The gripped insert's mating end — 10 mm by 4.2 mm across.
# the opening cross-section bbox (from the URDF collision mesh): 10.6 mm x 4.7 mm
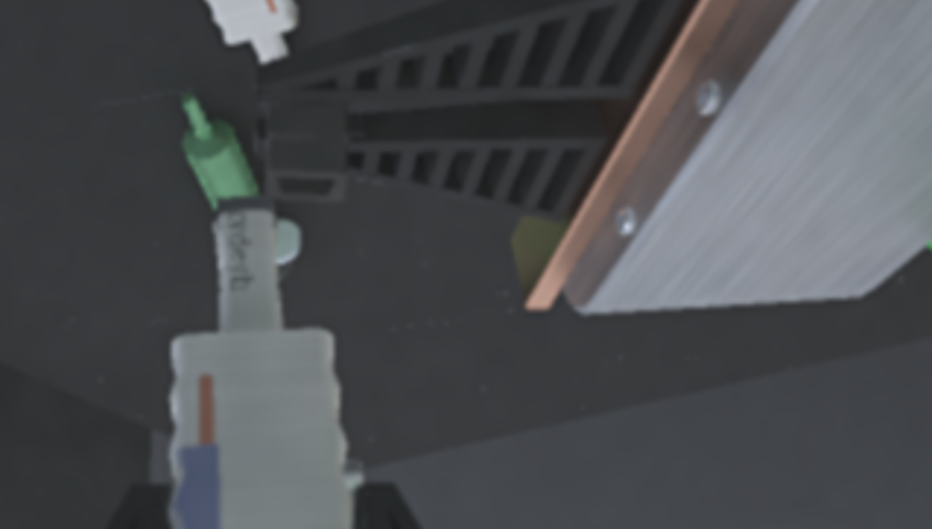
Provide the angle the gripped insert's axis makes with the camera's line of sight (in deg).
42 degrees
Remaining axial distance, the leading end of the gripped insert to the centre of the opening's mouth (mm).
1 mm
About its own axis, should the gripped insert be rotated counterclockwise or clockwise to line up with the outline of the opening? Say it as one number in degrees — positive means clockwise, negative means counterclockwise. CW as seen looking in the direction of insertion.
2
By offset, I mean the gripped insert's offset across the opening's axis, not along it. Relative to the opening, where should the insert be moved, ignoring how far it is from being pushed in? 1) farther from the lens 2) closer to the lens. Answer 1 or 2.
2
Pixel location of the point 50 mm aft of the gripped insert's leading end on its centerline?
(257, 440)
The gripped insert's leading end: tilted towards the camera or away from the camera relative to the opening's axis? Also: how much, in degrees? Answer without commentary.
away, 12 degrees
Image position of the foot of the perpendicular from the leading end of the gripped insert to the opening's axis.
(305, 191)
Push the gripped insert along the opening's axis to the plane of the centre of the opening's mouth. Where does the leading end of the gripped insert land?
(245, 199)
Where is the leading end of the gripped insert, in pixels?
(245, 204)
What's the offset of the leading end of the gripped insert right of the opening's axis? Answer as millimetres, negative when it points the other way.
-10
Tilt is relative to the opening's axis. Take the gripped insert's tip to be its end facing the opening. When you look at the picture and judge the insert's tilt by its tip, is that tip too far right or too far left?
The tip is too far left.
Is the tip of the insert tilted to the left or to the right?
The tip is tilted to the left.
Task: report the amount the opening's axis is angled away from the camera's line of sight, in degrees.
53 degrees
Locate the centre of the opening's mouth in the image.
(305, 186)
